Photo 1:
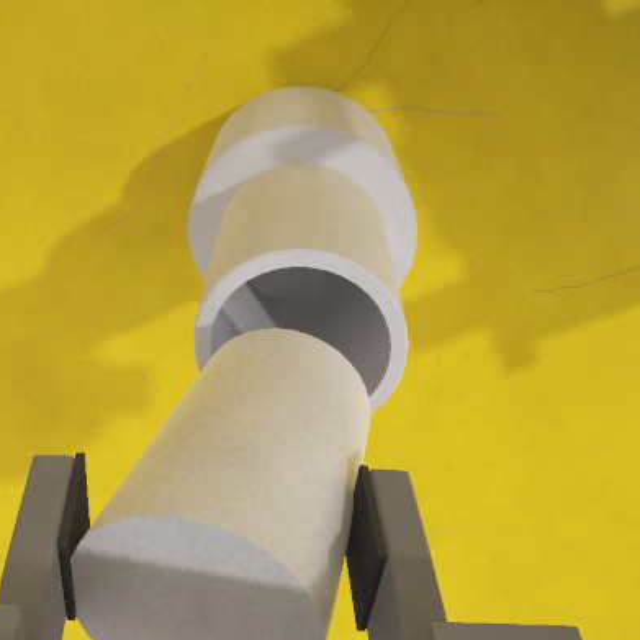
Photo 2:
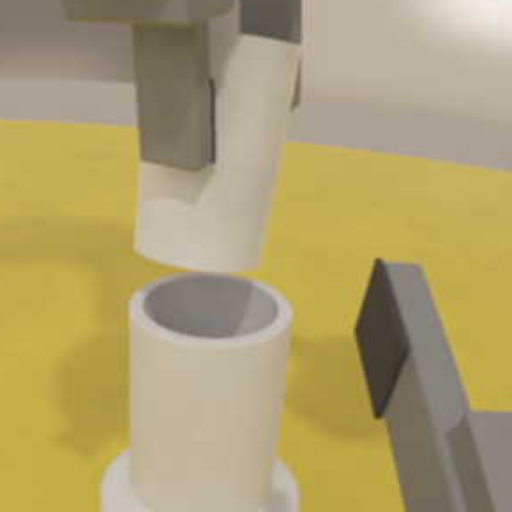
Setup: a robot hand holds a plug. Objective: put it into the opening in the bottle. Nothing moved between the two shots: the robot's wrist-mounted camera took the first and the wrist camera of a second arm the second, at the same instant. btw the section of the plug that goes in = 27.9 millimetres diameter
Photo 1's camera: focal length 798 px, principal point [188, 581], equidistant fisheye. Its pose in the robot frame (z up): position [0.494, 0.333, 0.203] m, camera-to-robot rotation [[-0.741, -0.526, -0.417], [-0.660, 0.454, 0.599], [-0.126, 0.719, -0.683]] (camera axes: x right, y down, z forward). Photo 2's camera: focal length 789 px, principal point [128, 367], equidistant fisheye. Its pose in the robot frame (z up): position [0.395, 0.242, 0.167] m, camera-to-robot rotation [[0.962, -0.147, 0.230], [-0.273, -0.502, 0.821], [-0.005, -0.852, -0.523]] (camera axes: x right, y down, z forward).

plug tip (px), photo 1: [284, 406]
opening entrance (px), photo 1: [300, 349]
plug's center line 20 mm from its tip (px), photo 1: [250, 485]
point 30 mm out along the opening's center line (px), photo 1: [296, 466]
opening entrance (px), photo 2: [210, 305]
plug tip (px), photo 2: [197, 253]
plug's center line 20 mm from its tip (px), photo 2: [210, 157]
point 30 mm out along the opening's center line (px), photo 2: [217, 165]
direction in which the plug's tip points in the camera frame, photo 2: [-0.11, 0.92, 0.38]
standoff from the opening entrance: 10 mm
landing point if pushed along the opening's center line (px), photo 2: [195, 296]
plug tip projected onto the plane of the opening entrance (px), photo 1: [286, 372]

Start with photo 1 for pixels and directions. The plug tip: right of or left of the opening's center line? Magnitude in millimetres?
2 mm left

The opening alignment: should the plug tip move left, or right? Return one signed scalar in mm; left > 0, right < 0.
-2

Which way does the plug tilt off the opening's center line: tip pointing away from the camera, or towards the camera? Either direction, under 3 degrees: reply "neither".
neither

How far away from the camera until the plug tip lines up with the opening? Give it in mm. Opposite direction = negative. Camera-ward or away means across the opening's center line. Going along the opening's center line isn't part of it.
-4

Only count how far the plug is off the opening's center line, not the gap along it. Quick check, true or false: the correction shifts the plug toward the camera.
True

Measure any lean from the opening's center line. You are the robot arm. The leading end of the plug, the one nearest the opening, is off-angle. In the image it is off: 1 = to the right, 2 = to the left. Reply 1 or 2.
1

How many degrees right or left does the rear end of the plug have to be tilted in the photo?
10.9° right.
